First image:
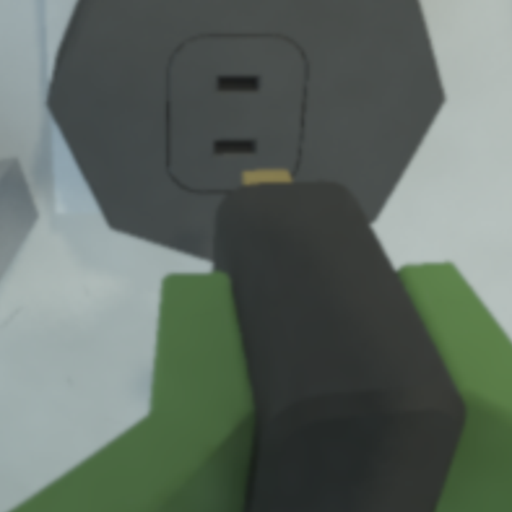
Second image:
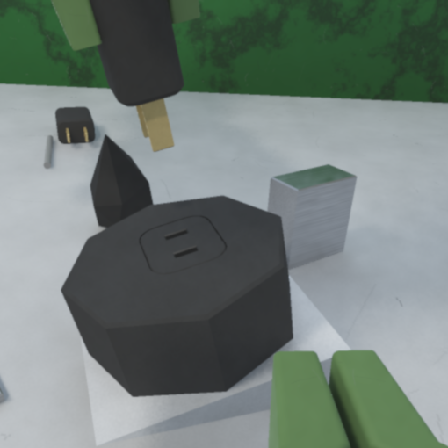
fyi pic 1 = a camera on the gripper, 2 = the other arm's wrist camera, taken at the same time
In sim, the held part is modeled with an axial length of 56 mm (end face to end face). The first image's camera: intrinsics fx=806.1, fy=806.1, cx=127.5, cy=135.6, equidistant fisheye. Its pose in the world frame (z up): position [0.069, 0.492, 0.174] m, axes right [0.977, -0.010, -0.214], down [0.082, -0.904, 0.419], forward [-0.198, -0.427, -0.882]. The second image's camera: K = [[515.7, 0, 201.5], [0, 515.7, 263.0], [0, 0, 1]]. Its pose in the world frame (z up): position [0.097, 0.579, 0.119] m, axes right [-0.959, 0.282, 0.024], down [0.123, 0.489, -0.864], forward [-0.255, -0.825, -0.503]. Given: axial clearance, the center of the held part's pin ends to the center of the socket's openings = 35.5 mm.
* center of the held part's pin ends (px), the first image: (261, 213)
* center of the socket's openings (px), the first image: (236, 117)
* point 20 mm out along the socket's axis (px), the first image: (253, 167)
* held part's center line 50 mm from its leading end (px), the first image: (340, 468)
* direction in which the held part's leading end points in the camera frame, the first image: [-0.01, -0.40, 0.92]
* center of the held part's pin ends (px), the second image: (158, 141)
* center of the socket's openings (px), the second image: (181, 242)
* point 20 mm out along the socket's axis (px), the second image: (167, 188)
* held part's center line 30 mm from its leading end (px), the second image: (132, 34)
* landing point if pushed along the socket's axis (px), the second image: (184, 242)
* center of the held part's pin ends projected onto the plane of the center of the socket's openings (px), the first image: (230, 114)
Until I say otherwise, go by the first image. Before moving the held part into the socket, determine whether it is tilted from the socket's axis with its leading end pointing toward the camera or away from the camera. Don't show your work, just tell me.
away
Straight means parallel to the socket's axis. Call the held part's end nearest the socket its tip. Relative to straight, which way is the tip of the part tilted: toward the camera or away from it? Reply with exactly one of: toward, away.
away
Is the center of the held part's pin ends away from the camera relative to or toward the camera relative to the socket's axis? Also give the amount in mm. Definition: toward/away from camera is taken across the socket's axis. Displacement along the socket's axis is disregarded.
toward, 1 mm
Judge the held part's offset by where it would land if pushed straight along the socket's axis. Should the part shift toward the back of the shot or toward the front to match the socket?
Toward the back
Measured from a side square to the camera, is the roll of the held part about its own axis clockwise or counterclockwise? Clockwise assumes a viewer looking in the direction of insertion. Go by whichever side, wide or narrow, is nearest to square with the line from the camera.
clockwise
